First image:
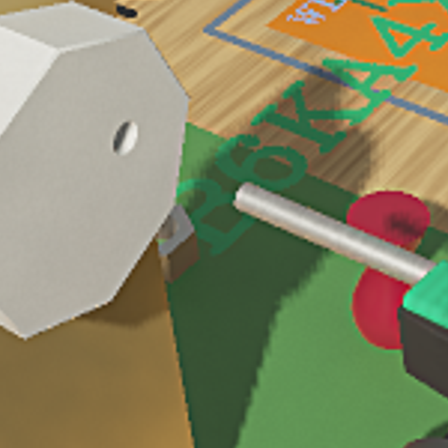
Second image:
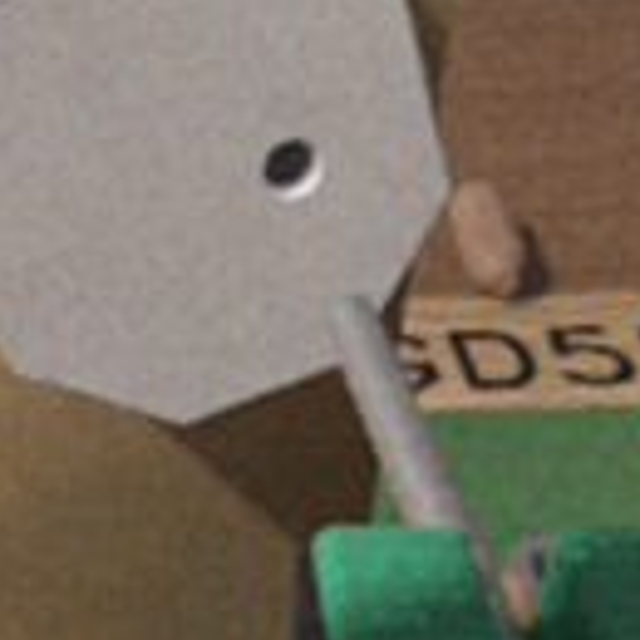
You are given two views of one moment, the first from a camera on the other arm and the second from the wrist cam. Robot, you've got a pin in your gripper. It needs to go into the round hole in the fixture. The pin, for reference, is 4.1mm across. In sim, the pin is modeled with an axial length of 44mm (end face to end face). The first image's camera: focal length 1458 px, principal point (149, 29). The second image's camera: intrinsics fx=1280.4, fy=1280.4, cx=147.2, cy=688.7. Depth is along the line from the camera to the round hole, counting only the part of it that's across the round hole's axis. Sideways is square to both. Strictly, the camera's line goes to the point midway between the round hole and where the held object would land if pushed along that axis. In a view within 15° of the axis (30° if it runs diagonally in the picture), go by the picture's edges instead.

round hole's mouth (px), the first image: (125, 138)
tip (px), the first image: (242, 195)
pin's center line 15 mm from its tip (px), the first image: (332, 234)
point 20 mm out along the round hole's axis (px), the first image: (229, 183)
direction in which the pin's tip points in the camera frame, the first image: [-0.81, -0.31, 0.50]
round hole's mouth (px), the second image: (291, 169)
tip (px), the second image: (349, 317)
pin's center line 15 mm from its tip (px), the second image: (400, 433)
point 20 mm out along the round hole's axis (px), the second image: (330, 275)
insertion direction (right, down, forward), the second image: [-0.07, -0.71, 0.70]
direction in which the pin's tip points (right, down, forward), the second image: [-0.15, -0.76, 0.64]
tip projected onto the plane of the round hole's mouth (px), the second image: (308, 204)
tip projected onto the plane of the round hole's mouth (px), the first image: (136, 148)
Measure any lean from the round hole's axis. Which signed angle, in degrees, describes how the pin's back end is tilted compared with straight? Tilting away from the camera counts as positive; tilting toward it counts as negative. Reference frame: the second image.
+6°
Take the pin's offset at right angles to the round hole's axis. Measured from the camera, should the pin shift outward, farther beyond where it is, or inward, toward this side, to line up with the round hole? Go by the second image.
Inward
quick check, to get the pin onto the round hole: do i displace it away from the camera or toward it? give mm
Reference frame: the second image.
toward the camera, 4 mm
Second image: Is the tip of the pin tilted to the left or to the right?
The tip is tilted to the left.
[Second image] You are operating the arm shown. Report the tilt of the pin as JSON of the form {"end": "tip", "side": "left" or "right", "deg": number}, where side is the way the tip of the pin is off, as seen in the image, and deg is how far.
{"end": "tip", "side": "left", "deg": 2}
